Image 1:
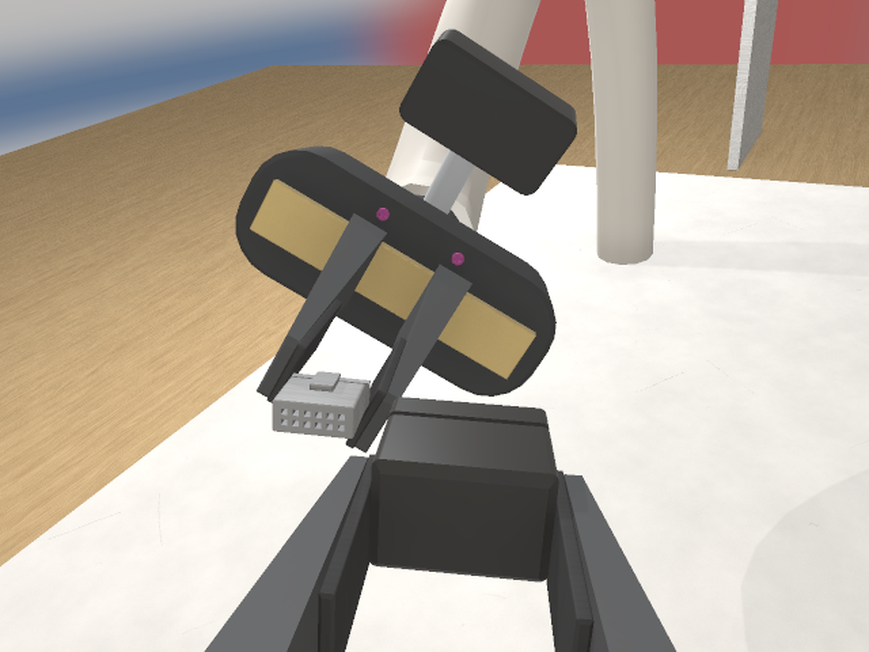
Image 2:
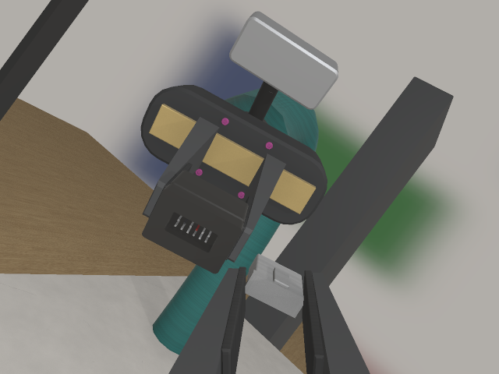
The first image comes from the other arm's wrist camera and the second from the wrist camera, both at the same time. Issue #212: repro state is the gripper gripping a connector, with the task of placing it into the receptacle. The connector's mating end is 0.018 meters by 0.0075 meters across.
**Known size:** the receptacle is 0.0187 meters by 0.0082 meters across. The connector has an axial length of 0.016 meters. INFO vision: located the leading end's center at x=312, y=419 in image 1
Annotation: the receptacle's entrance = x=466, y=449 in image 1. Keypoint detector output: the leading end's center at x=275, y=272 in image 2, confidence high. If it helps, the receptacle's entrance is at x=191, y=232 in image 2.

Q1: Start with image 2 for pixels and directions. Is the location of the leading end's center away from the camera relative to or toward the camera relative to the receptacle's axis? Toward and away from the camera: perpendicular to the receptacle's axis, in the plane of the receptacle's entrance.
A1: Away
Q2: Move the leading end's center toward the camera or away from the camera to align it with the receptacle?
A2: Toward
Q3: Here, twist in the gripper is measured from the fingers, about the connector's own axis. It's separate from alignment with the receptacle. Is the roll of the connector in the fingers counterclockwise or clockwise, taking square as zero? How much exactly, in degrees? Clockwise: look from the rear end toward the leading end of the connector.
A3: Clockwise, 26.4°
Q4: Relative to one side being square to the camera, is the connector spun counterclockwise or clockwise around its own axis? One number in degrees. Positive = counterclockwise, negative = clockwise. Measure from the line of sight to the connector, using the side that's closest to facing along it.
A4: -26.4
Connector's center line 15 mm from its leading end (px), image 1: x=328, y=393
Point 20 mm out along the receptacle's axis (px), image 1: x=469, y=411
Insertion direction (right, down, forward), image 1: [-0.08, 0.28, -0.96]
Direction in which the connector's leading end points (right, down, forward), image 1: [-0.08, 0.29, -0.95]
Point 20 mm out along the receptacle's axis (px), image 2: x=176, y=257
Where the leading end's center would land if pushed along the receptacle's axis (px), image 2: x=275, y=269
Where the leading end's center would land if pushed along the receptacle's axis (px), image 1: x=310, y=424
